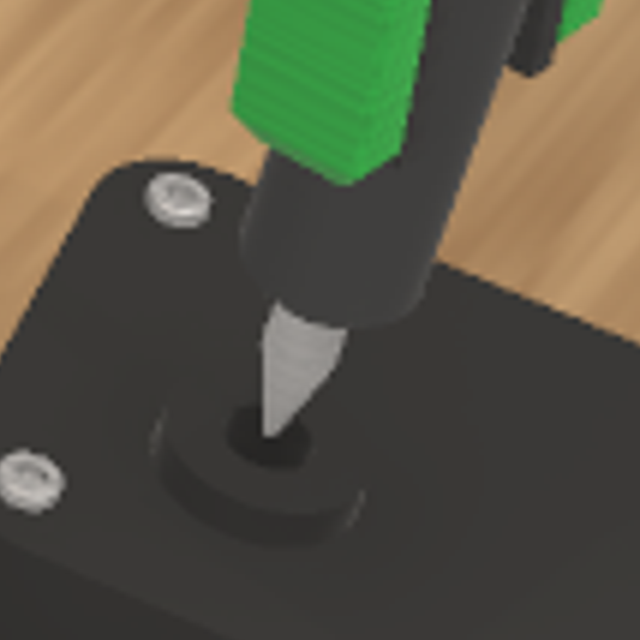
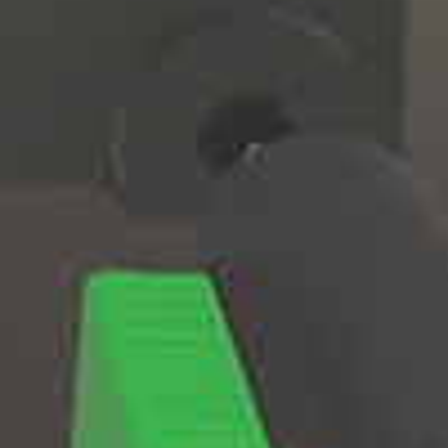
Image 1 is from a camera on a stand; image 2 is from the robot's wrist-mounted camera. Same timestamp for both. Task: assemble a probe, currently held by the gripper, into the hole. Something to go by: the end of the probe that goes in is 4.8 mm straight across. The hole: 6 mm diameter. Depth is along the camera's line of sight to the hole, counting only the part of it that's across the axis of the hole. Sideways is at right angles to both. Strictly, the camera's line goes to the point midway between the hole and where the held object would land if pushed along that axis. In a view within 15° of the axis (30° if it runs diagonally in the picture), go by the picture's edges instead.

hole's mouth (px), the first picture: (268, 437)
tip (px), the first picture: (269, 433)
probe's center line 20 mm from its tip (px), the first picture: (351, 202)
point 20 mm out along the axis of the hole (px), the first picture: (350, 206)
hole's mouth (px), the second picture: (252, 149)
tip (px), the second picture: (254, 151)
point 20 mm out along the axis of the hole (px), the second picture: (337, 290)
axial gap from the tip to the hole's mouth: 0.0003 m
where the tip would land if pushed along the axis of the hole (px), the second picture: (252, 149)
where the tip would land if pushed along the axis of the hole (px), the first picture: (268, 437)
